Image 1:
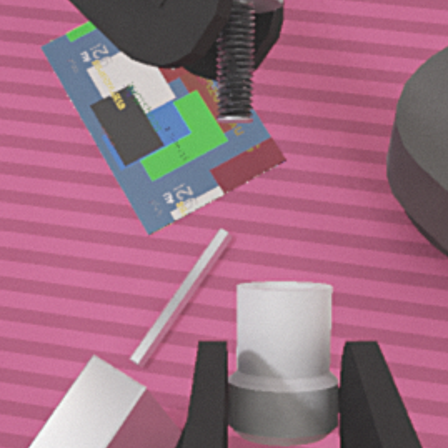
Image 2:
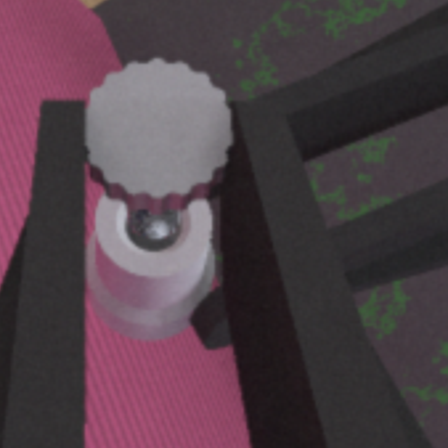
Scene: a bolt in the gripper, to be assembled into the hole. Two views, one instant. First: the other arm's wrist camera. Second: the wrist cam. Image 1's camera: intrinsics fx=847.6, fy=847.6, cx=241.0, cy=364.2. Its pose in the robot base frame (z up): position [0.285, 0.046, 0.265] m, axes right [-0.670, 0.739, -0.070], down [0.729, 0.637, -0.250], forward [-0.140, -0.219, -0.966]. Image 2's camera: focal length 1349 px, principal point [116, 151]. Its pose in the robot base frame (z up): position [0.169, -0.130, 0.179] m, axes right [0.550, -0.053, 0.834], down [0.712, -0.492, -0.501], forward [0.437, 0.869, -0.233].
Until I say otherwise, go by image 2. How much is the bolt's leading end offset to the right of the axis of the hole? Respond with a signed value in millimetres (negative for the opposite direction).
0.0

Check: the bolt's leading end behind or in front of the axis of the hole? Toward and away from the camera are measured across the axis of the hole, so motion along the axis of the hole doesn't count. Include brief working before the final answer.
Image 2: leading end at [153, 214], hole at [153, 221]
Image 1: leading end at [234, 121], hole at [284, 286]
Let g be the gap along the axis, d the offset away from image 2's camera, and s the offset to the right in image 2
s ≈ 0.0 mm
In image 2 it looks 0.7 mm out along the axis: 0.37 g + 0.93 d = 0.7
In image 1 it looks 25.7 mm out along the axis: 1.0 g - 0.05 d - 0.08 s = 25.7
Solving: g = 25.2 mm, d = -9.3 mm
Answer: In front

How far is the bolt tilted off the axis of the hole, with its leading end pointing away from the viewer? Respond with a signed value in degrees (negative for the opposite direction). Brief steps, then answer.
If it were straight, the bolt would be seen about 22° from end-on
It's seen about 22° from end-on
Its tail end leans 22 - 22 = 0°
Answer: 0
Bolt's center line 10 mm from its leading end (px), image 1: [235, 55]
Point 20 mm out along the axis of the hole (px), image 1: [286, 155]
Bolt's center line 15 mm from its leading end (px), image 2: [156, 155]
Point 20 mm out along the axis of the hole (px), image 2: [159, 156]
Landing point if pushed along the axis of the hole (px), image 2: [146, 291]
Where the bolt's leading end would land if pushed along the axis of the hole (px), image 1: [234, 282]

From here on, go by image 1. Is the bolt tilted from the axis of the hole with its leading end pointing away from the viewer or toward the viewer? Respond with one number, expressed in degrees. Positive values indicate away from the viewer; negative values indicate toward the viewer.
-1

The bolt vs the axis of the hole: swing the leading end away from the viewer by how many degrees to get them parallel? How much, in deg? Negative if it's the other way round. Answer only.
1

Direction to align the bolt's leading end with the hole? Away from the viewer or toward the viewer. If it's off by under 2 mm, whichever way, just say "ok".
Toward

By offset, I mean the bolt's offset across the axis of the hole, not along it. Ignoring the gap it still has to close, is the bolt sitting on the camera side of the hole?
No
